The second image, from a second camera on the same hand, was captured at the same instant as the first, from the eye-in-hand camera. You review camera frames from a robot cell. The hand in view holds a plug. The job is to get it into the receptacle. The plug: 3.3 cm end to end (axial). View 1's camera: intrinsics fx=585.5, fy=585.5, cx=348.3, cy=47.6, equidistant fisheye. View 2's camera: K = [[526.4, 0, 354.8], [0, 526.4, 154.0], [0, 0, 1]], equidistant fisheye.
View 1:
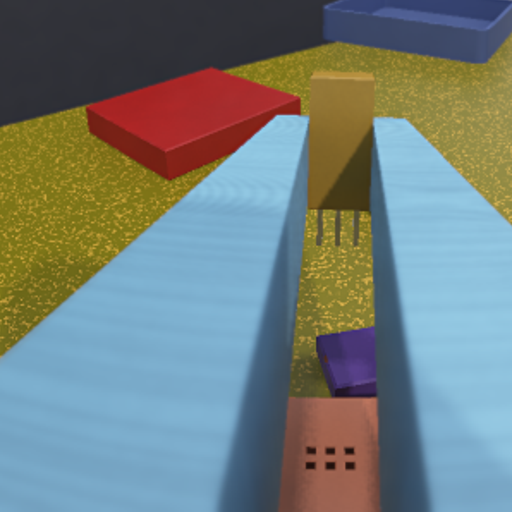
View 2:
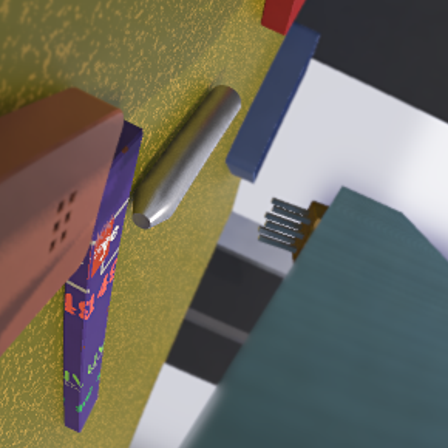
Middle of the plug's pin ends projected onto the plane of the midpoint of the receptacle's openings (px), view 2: (140, 159)

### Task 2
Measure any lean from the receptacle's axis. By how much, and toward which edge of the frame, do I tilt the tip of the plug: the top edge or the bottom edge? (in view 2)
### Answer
5.3° toward the top edge

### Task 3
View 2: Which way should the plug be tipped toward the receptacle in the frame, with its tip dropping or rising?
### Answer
rising
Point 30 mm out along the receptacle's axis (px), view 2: (244, 310)
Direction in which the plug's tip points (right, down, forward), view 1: [-0.03, 1.00, 0.09]
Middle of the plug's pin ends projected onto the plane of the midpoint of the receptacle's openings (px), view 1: (335, 341)
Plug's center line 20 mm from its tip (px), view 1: (340, 143)

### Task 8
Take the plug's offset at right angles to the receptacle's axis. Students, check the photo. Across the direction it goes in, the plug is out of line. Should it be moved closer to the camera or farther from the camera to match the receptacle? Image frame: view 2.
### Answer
Closer
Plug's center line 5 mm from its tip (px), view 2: (288, 226)

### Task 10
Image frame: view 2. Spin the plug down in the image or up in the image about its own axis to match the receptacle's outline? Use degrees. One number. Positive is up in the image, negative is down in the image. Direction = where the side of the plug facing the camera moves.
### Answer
-1.7

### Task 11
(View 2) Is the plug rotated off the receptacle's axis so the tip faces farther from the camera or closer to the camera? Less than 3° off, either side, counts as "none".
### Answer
Closer
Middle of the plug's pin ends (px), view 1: (337, 241)
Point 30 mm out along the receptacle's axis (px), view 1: (332, 350)
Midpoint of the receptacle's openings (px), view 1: (330, 457)
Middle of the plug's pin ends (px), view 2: (265, 218)
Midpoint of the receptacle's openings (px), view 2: (62, 221)

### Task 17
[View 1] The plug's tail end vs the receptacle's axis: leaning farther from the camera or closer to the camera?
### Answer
Farther

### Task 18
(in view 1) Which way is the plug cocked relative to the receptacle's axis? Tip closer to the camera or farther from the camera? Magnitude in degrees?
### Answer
11.3° closer

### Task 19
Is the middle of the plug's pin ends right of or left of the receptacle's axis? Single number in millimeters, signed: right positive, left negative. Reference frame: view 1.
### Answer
1
